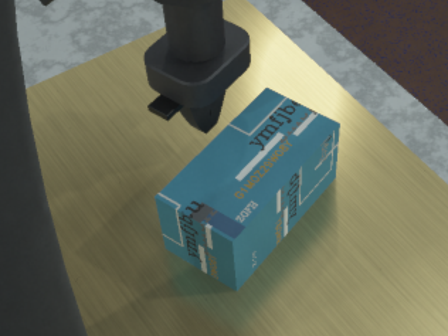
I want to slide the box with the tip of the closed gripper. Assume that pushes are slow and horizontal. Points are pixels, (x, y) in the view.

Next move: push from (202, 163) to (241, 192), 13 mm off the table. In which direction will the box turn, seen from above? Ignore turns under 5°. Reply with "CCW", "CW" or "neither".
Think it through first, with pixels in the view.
In the view, it goes mostly right.
The center of mass is at (252, 186). Projected to the push's height, it's at (252, 201).
The push's line passes through the center of mass.
Pushing right, through the center of mass, slides it with almost no turn.
Answer: neither
